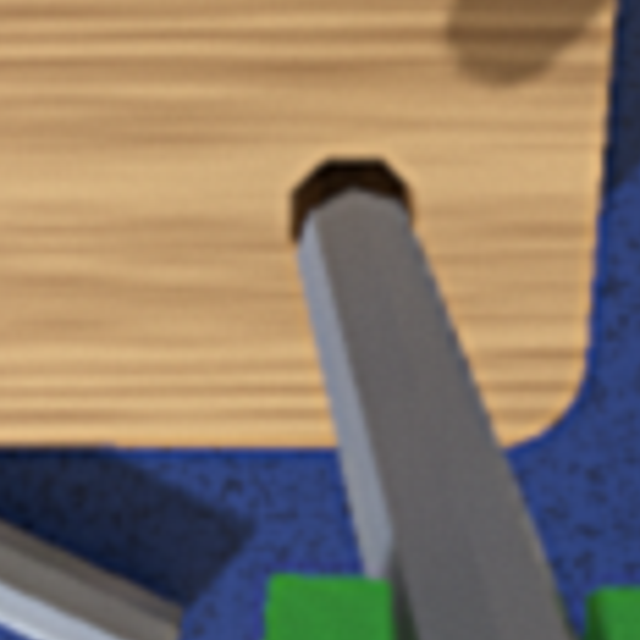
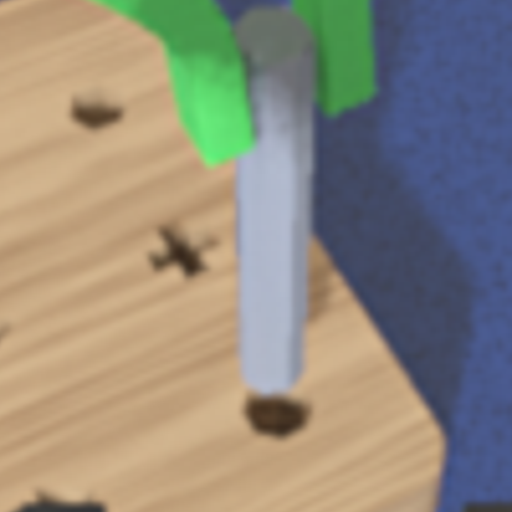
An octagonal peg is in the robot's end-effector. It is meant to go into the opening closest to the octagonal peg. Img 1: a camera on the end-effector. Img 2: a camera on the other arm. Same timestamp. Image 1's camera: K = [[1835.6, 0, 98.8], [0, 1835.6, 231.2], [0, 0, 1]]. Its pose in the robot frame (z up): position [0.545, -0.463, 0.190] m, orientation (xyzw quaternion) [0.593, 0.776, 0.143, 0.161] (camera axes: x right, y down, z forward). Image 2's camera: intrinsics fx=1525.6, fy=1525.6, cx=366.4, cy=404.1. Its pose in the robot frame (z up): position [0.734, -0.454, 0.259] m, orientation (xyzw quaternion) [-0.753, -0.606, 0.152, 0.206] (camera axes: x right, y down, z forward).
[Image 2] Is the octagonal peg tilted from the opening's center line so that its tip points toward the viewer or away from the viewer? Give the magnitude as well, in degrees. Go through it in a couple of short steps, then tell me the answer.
Tip at (271, 368)
50 mm back along its center line: (272, 154)
If it were straight, that would be at (259, 175)
The difference has a component of 21.3 px away from the viewer
At about 5.88 px/mm, that's 21.3 / 5.88 = 3.6 mm
Its back end leans asin(3.6 / 50) = 4° that way, so its tip points toward the viewer
Final answer: Toward, 4°
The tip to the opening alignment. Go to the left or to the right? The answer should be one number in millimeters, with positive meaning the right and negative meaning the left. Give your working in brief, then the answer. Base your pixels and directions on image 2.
Tip at (271, 368), opening at (277, 407)
Gap along the axis ≈ 10.7 mm
Pushed straight in, it lands at (273, 400)
Its miss has a component of 3.8 px to the left
Scale that way ≈ 5.95 px/mm
Offset = 3.8 / 5.95 = 0.6 mm
Final answer: 0.6
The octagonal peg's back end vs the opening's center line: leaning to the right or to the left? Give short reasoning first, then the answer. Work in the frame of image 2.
Tip at (271, 368)
50 mm back along its center line: (272, 154)
If it were straight, that would be at (259, 175)
The difference has a component of 14.6 px to the right
At about 7.44 px/mm, that's 14.6 / 7.44 = 2.0 mm
Its back end leans asin(2.0 / 50) = 2° that way, so its tip points to the left
Final answer: Right
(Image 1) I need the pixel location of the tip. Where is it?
(358, 248)
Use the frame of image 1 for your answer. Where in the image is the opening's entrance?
(352, 214)
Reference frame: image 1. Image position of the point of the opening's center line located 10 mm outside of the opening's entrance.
(357, 261)
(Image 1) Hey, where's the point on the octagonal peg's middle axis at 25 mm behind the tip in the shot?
(397, 376)
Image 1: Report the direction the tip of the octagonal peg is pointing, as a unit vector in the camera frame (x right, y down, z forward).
[0.02, -0.37, 0.93]
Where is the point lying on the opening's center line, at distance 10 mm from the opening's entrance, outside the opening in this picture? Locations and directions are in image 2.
(276, 377)
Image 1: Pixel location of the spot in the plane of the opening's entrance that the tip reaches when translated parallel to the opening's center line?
(352, 198)
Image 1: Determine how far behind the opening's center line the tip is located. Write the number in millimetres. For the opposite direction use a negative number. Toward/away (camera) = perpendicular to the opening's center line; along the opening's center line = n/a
-1.5
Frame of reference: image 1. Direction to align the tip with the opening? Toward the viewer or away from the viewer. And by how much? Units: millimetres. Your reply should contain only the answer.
Away, 1.5 mm
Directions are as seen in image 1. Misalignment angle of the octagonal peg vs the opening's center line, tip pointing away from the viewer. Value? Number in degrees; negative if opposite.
2
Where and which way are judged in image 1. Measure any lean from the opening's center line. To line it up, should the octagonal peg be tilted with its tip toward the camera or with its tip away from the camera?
Tilt it 2° with its tip toward the camera.
